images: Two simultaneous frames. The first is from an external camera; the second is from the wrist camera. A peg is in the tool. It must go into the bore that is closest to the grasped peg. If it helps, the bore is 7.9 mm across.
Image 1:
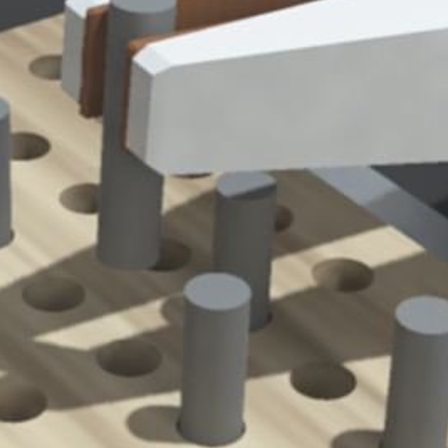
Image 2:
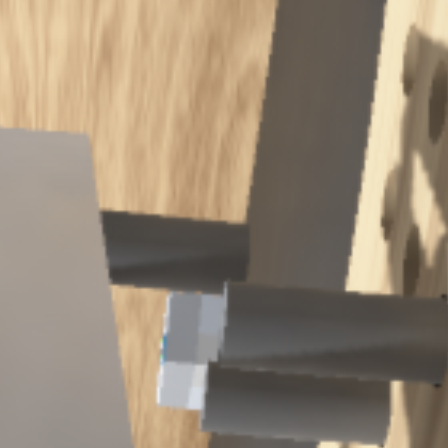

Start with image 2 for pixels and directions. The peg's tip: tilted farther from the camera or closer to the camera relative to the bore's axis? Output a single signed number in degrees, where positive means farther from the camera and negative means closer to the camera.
4
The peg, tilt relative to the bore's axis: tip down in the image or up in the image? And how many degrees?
0°
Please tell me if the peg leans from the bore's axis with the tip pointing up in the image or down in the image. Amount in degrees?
0°
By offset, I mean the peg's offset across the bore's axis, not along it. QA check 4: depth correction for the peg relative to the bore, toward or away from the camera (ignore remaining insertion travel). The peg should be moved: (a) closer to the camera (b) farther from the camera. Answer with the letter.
a
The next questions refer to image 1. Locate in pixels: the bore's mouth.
[129, 357]
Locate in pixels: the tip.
[127, 255]
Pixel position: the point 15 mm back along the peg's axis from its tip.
[134, 136]
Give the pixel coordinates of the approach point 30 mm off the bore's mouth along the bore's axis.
[134, 135]
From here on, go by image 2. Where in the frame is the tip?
[244, 260]
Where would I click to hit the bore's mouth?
[411, 264]
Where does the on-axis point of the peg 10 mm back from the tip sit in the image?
[141, 250]
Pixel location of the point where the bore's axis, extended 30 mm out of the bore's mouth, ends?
[99, 236]
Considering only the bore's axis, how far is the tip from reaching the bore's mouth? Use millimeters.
16 mm
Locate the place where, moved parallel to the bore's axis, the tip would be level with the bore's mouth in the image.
[405, 274]
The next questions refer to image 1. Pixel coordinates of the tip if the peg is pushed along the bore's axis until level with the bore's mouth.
[124, 370]
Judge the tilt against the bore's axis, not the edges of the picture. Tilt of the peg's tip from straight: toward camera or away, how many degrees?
Toward, 3°
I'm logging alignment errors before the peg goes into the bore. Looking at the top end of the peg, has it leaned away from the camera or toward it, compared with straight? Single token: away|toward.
away
